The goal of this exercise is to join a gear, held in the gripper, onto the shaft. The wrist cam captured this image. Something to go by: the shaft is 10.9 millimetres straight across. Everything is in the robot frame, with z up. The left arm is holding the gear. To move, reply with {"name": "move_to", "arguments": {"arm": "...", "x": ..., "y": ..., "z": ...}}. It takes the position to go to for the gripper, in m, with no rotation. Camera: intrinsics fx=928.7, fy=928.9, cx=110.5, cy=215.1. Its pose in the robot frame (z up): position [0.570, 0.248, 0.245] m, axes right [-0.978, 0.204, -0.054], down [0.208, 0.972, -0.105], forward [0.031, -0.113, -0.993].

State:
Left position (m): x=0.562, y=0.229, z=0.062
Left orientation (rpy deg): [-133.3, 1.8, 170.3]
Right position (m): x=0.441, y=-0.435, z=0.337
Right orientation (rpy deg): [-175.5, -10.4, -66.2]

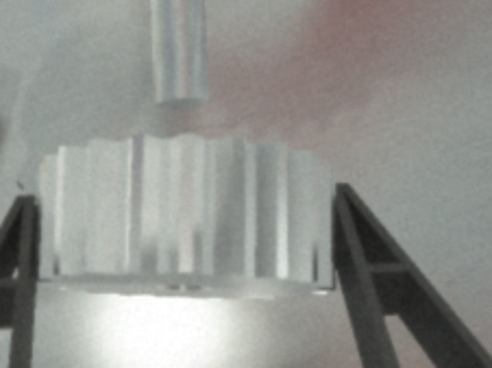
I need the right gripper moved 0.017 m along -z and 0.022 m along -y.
{"name": "move_to", "arguments": {"arm": "right", "x": 0.441, "y": -0.457, "z": 0.320}}
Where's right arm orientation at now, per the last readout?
[-175.5, -10.4, -66.2]
